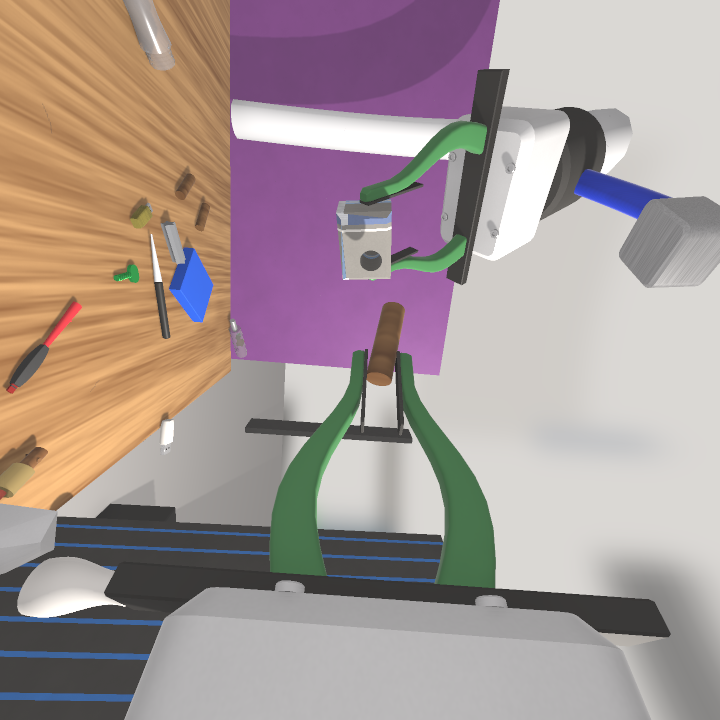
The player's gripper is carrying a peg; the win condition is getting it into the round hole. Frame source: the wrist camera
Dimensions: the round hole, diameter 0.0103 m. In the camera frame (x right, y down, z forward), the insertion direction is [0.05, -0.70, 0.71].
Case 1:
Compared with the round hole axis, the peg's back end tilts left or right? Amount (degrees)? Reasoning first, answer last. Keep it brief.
Tip at (393, 309)
30 mm back along its center line: (380, 368)
If it were straight, that would be at (395, 358)
The difference has a component of 14.5 px left
At about 2.68 px/mm, that's 14.5 / 2.68 = 5.4 mm
Its back end leans asin(5.4 / 30) = 10° that way, so its tip points right
Answer: left, 10 deg

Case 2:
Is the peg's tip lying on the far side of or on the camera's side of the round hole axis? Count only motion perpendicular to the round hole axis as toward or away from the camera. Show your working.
Tip at (393, 309), round hole at (370, 261)
Gap along the axis ≈ 23.9 mm
Pushed straight in, it lands at (392, 280)
Its miss has a component of 20.1 px away from the camera
Scale that way ≈ 1.91 px/mm
Offset = 20.1 / 1.91 = 10.5 mm
Answer: far side

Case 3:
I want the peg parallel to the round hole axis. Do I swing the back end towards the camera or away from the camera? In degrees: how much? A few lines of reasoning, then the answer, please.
If it were straight, the peg would be seen about 36° from end-on
It's seen about 49° from end-on
Its back end leans 49 - 36 = 13° away from the camera, so its tip points towards the camera
Answer: towards, 13 deg
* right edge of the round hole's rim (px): (382, 260)
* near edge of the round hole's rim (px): (370, 250)
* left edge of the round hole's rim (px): (359, 261)
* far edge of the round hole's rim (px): (371, 271)
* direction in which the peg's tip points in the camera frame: [0.22, -0.83, 0.52]
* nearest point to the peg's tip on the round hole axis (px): (369, 289)
